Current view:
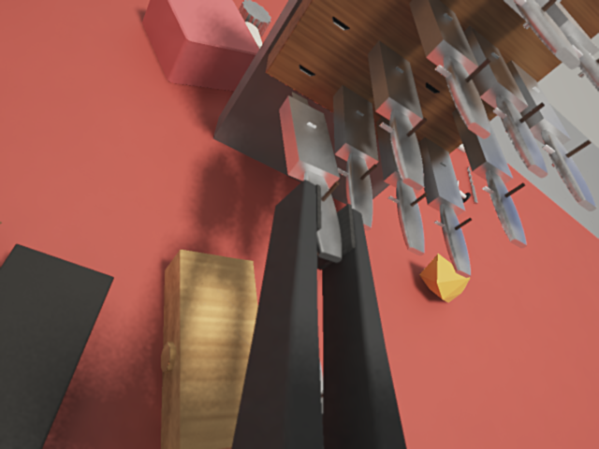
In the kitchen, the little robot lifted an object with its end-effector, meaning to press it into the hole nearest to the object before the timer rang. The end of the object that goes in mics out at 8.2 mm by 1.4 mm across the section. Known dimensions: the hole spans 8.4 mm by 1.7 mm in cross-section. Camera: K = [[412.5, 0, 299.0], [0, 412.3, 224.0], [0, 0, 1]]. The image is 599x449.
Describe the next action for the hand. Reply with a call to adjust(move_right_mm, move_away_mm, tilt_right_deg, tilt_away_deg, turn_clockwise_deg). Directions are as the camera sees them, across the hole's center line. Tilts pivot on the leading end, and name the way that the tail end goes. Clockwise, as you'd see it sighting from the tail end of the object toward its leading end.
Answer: adjust(2.7, -4.7, -8, 4, 0)
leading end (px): (298, 97)
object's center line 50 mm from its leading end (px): (312, 168)
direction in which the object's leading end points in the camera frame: [-0.10, -0.73, 0.68]
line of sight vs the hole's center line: 30 degrees
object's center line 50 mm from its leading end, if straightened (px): (293, 175)
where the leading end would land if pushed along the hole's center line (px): (300, 80)
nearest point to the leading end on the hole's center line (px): (305, 88)
